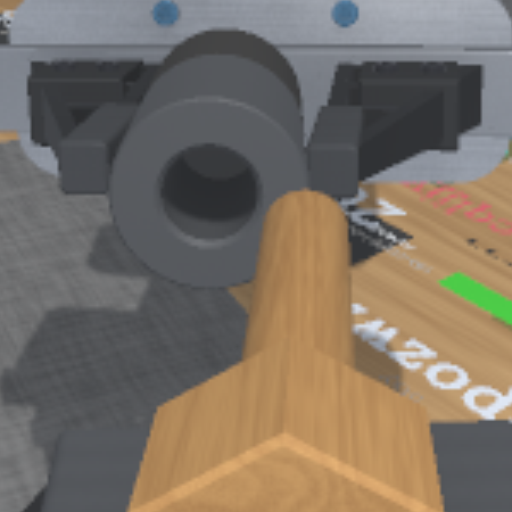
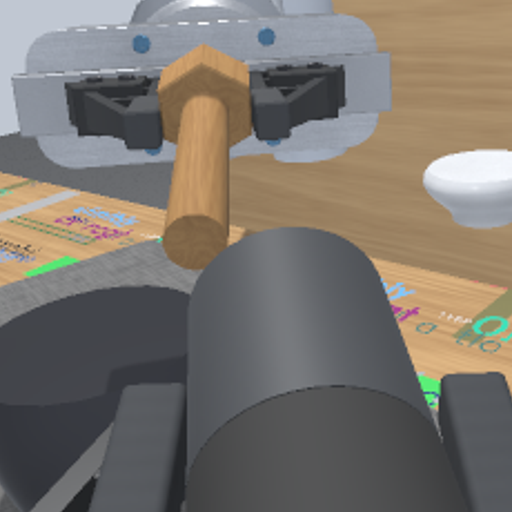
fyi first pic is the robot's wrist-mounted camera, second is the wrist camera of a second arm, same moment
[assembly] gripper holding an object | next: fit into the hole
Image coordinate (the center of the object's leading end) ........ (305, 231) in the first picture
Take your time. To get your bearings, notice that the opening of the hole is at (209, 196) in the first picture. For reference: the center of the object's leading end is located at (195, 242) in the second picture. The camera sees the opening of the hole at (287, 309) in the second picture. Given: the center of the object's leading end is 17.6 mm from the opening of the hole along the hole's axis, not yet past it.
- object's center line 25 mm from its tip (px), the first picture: (300, 319)
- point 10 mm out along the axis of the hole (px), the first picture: (204, 221)
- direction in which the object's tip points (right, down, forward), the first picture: [0.03, -0.27, 0.96]
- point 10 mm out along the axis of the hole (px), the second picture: (280, 268)
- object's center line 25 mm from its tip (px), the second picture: (201, 170)
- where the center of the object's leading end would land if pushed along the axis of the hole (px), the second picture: (195, 312)
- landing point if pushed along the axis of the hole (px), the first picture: (302, 186)
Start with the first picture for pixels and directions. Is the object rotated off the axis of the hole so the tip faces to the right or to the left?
right
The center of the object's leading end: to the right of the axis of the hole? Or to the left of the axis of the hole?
right
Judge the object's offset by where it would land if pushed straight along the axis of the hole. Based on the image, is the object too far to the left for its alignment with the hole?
No
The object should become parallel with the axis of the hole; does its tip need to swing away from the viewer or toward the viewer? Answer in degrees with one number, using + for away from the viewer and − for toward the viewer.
0
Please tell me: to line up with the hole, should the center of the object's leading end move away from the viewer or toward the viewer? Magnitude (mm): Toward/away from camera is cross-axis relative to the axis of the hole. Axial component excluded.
away, 2.1 mm
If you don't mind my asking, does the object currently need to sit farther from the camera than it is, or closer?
farther
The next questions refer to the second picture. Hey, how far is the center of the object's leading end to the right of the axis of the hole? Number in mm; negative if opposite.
-12.2
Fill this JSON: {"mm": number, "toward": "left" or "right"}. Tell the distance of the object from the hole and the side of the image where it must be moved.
{"mm": 12.2, "toward": "right"}
